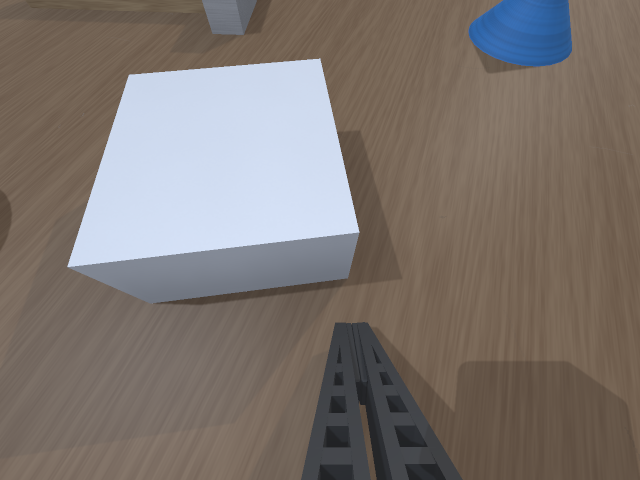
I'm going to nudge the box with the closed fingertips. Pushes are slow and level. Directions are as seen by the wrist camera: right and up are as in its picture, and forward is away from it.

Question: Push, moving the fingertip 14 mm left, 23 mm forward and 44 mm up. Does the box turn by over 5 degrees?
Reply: Yes.

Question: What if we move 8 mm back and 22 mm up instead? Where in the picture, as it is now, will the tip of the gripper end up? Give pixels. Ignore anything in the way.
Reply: [353, 273]
